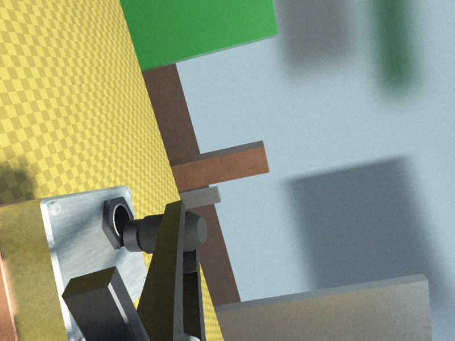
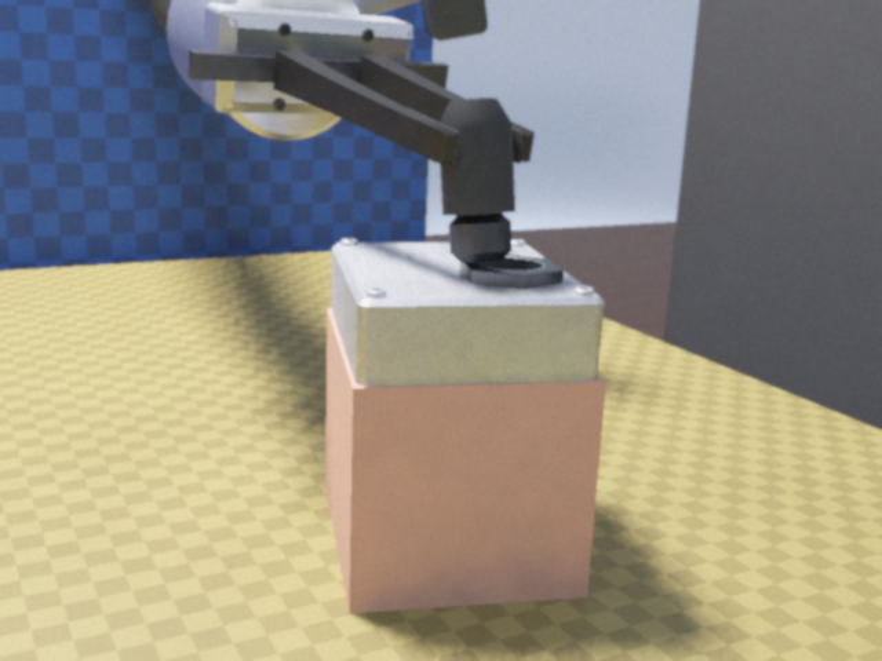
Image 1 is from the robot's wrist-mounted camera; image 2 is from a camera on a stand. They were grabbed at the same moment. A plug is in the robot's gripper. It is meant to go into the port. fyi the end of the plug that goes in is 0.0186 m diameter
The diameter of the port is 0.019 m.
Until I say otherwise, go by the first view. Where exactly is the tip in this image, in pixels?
(128, 236)

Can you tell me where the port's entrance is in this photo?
(122, 221)

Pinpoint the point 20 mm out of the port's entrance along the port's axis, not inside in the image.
(154, 214)

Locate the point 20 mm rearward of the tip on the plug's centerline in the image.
(158, 233)

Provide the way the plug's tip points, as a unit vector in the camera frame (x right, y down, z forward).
[-0.95, 0.13, 0.28]

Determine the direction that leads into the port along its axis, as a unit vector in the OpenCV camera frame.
[-0.97, 0.21, 0.13]

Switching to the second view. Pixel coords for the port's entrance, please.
(511, 263)

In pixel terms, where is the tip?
(481, 260)

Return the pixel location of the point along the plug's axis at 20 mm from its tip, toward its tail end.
(478, 193)

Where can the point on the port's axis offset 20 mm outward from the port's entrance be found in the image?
(515, 197)

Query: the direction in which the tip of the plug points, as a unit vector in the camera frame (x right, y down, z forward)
[0.06, 0.99, 0.14]

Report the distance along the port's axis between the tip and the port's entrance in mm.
1.2 mm

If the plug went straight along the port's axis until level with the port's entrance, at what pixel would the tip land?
(481, 264)

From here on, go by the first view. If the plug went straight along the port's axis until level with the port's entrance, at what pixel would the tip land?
(126, 236)

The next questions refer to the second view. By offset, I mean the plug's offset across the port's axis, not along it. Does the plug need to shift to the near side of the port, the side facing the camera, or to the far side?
far

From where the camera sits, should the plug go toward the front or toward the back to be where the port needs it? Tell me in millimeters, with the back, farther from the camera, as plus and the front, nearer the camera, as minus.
+3.2 mm

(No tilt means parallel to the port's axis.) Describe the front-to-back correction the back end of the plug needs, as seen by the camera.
Leaning toward the camera

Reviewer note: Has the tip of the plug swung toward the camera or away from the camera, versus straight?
The tip has swung 7.4° toward the camera.

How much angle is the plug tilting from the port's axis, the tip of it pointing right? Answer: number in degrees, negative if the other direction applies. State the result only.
+6.0

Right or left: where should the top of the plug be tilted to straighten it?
right
